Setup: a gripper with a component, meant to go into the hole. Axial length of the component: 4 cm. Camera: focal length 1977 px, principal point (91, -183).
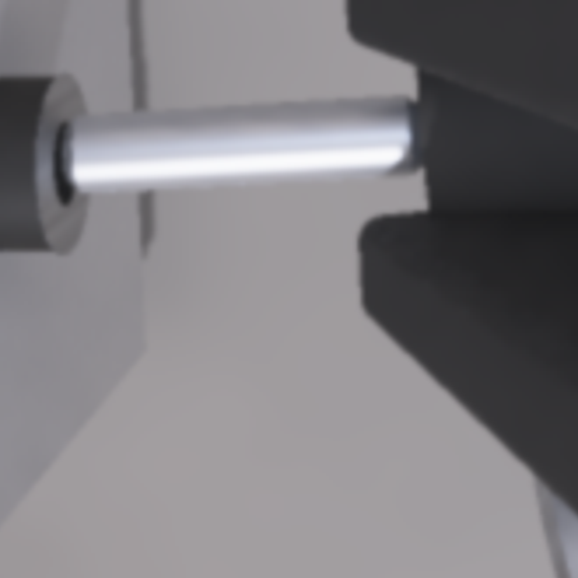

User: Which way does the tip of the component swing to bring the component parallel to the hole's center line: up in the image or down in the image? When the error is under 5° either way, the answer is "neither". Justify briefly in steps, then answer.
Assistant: Tip at (69, 154)
20 mm back along its center line: (463, 131)
If it were straight, that would be at (462, 157)
The difference has a component of 25.7 px up in the image
At about 20.66 px/mm, that's 25.7 / 20.66 = 1.2 mm
Its rear end leans asin(1.2 / 20) = 3° that way, so its tip points down in the image
Final answer: neither
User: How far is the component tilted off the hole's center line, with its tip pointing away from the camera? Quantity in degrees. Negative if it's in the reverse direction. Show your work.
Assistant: If it were straight, the component would be seen about 73° from end-on
It's seen about 78° from end-on
Its rear end leans 78 - 73 = 5° away from the camera, so its tip points towards the camera
Final answer: -5
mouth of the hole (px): (64, 163)
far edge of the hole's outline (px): (77, 163)
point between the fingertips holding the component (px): (512, 117)
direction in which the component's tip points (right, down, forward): [-0.98, 0.09, 0.18]
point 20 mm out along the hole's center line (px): (456, 166)
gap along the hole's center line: 0.3 mm
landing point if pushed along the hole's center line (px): (63, 154)
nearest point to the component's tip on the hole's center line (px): (70, 163)
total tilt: 7°
